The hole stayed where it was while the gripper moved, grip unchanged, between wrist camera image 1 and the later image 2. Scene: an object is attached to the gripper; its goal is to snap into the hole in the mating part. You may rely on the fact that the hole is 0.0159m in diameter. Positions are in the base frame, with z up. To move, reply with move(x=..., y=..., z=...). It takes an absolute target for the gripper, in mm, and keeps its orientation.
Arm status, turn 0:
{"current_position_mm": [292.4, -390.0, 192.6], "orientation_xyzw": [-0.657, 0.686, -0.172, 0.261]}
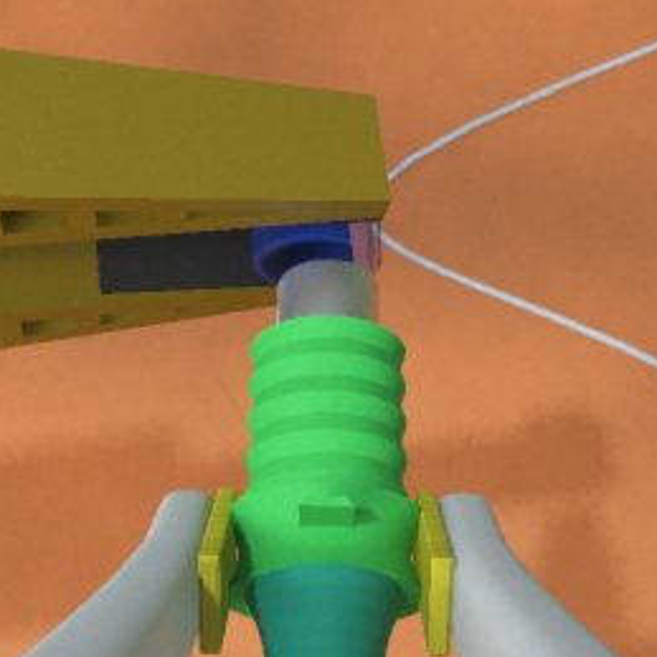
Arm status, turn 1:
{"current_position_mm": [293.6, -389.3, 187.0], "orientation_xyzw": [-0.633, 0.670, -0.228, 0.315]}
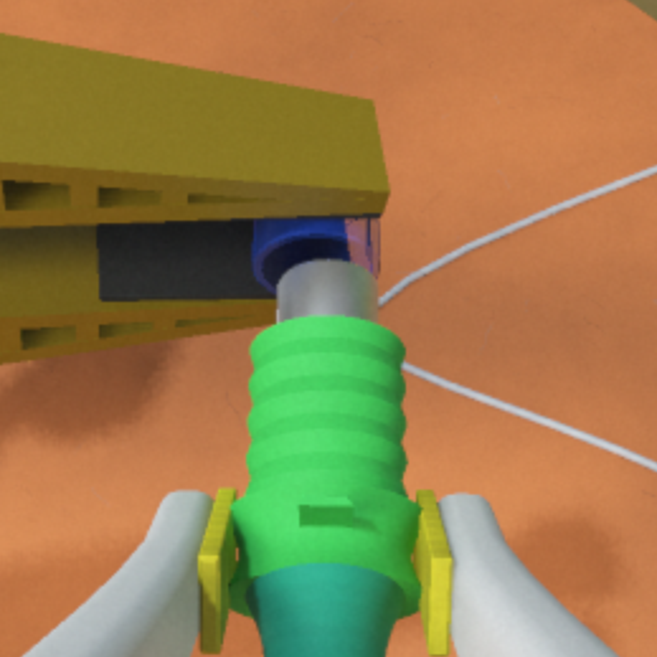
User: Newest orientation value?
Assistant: [-0.633, 0.670, -0.228, 0.315]
